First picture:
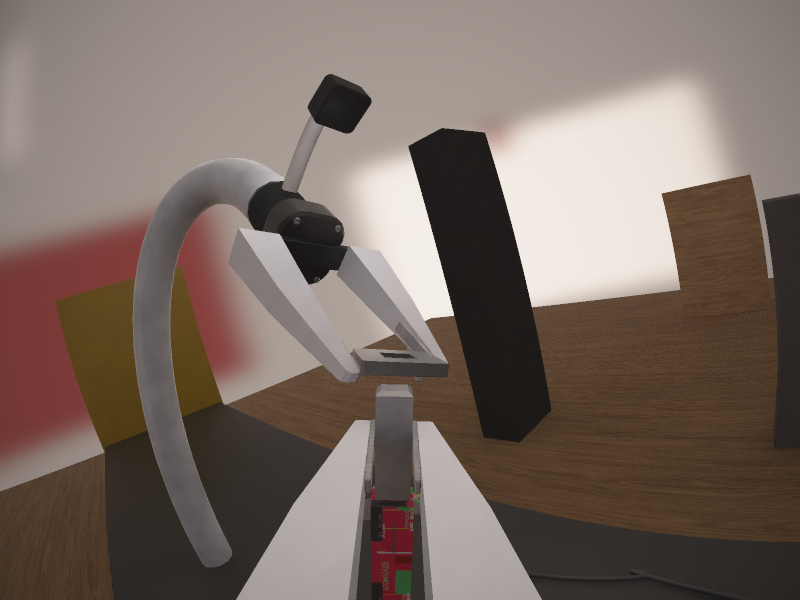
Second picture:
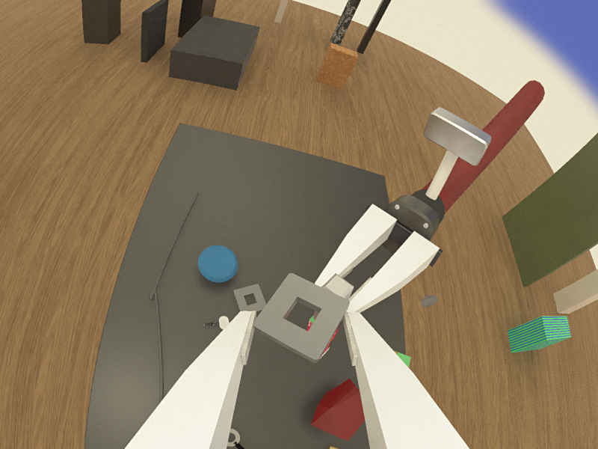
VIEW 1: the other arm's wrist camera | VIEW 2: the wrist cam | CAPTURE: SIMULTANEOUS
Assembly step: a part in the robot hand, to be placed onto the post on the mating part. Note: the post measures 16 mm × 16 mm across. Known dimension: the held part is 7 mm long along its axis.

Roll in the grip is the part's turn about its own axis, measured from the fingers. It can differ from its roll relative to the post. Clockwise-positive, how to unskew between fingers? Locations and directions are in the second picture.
-30°
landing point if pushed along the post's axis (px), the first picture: (396, 372)
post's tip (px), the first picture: (394, 387)
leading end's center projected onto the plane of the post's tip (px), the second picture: (302, 319)
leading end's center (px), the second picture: (302, 318)
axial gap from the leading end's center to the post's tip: 2.0 mm
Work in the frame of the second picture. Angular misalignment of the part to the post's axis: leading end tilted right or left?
right
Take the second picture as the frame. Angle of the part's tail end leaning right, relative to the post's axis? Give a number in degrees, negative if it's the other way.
-3
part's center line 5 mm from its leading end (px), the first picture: (397, 358)
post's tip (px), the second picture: (338, 285)
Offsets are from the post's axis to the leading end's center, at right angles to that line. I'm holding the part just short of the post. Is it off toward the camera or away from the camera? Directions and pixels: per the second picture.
It's off toward the camera.
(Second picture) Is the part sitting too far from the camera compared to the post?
No
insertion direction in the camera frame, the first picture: [-0.02, 1.00, 0.02]
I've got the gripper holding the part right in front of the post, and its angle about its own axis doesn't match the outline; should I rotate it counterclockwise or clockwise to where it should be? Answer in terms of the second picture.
Rotate it 12° clockwise.
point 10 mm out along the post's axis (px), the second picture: (340, 277)
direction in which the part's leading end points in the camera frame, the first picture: [-0.08, 1.00, 0.00]
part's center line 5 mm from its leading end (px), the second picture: (302, 314)
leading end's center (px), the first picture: (396, 368)
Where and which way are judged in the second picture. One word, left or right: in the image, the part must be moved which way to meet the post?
right
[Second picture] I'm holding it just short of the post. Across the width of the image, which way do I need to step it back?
To the right.
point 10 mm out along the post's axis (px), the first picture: (394, 365)
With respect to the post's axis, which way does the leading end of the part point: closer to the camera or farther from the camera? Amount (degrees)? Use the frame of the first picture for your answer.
1 degree closer
